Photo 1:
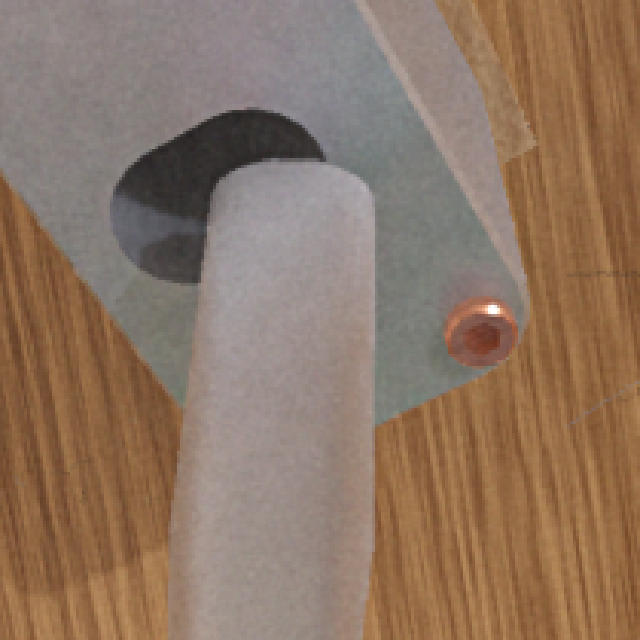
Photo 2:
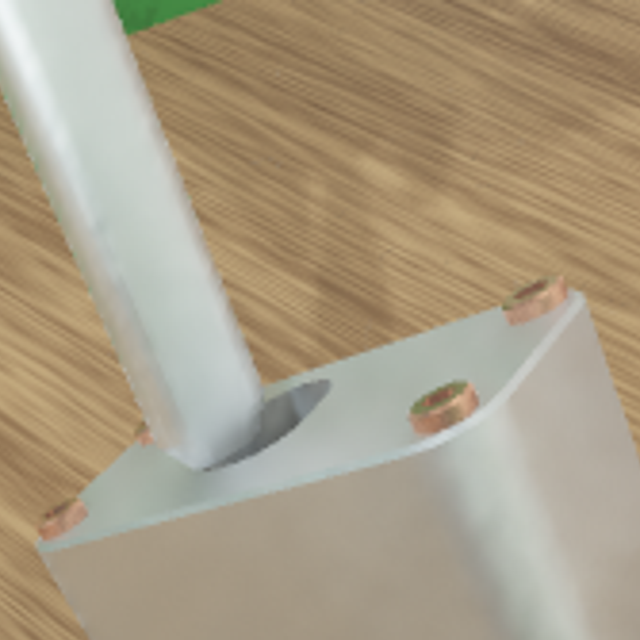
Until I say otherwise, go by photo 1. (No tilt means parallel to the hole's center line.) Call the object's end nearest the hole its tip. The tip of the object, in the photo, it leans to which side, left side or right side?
right

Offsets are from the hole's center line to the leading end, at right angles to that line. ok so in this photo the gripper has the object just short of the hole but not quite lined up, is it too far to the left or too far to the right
too far to the right

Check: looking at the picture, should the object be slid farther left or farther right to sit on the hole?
Farther left

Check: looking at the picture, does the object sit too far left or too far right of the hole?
Too far right

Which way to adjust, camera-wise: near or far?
Far.

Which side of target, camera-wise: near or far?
Near.

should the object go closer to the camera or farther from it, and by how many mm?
farther from the camera, 1.3 mm

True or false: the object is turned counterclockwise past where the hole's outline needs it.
False

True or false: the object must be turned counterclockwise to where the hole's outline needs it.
True
